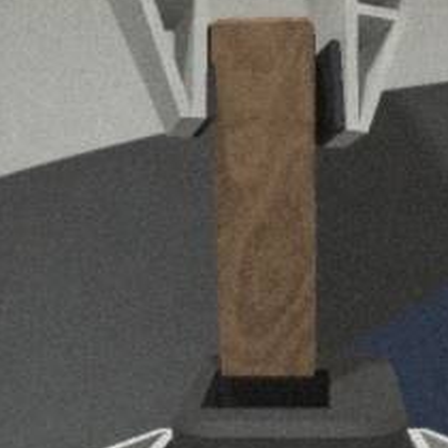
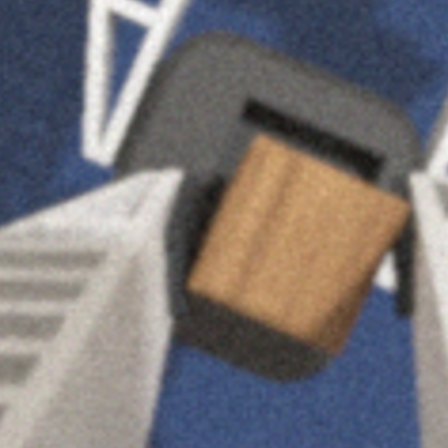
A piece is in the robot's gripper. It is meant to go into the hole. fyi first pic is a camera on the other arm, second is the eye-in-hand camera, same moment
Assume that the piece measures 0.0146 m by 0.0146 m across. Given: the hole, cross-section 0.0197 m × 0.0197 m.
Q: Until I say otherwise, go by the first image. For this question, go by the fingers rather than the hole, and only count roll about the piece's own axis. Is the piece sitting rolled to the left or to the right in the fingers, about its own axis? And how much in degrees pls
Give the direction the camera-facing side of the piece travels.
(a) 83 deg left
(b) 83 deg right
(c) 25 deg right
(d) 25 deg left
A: d
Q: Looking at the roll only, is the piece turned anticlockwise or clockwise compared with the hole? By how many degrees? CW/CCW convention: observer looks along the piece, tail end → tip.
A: Clockwise, 1 deg
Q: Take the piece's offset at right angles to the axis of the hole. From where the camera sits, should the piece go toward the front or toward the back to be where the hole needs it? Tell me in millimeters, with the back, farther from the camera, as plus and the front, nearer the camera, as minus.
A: -4.9 mm
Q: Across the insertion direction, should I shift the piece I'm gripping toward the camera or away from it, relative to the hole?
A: I should shift it toward the camera.
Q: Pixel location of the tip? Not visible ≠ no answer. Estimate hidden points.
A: (271, 365)
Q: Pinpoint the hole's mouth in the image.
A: (268, 387)
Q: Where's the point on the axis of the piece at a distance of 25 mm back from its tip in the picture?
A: (268, 216)
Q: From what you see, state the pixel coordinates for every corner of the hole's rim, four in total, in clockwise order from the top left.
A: (216, 369), (328, 369), (330, 408), (199, 408)
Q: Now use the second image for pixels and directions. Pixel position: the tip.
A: (271, 231)
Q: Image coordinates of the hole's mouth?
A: (287, 196)
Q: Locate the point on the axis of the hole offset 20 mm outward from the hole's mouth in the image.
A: (295, 199)
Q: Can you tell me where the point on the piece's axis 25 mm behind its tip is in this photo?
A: (281, 237)
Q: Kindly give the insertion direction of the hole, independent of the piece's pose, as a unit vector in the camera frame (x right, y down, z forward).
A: [-0.09, -0.01, 1.00]
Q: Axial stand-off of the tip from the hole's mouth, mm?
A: 2.2 mm
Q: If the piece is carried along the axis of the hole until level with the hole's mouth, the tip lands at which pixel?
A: (270, 231)
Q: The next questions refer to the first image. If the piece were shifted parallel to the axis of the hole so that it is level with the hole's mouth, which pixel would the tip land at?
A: (271, 377)
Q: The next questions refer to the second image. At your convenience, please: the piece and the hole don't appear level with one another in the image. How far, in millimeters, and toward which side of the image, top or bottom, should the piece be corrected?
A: Toward the top, 4.4 mm
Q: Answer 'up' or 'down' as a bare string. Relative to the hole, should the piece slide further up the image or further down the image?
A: up
